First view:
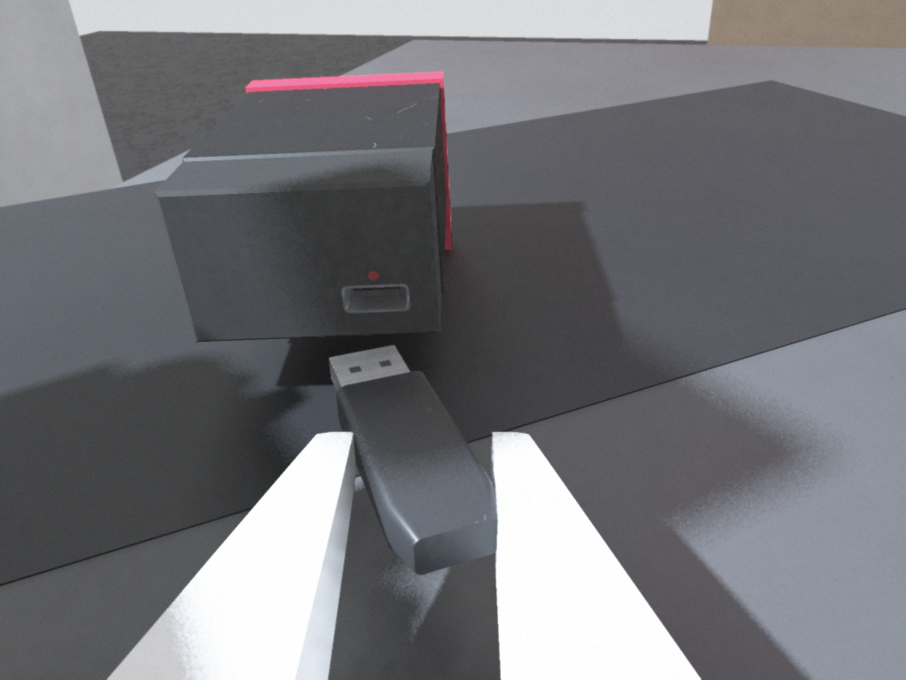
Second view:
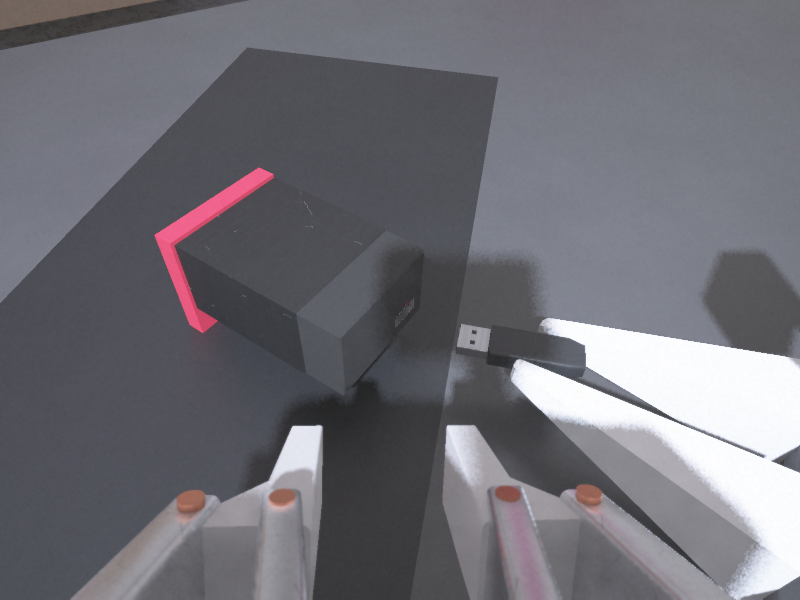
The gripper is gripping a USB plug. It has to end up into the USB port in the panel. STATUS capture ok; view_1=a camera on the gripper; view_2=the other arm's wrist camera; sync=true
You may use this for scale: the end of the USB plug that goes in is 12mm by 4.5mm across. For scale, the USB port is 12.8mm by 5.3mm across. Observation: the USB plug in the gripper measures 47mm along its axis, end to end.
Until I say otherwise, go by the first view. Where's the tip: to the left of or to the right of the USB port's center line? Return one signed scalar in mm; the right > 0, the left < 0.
-0.2

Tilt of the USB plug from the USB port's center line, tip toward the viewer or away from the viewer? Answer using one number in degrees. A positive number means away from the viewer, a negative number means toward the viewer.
+7

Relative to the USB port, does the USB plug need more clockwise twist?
No.

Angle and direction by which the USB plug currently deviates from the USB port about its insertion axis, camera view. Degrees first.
3° clockwise

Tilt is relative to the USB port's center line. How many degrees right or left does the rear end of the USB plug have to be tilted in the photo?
20° left.

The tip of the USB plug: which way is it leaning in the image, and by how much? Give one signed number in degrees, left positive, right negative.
20°

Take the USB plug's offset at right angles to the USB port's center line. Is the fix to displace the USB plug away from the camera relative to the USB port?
Yes

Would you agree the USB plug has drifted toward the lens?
Yes
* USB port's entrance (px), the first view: (376, 298)
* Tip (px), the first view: (362, 361)
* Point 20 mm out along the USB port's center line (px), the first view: (365, 351)
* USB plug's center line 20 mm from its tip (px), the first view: (395, 424)
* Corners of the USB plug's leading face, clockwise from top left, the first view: (328, 357), (394, 344), (395, 365), (330, 378)
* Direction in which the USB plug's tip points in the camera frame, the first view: [-0.36, -0.46, 0.81]
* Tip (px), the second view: (457, 338)
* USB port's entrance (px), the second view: (405, 312)
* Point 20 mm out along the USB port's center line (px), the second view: (447, 334)
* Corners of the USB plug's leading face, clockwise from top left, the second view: (460, 323), (459, 331), (455, 353), (456, 346)
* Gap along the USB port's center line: 24.4 mm
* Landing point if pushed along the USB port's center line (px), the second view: (405, 311)
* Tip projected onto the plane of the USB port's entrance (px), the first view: (375, 295)
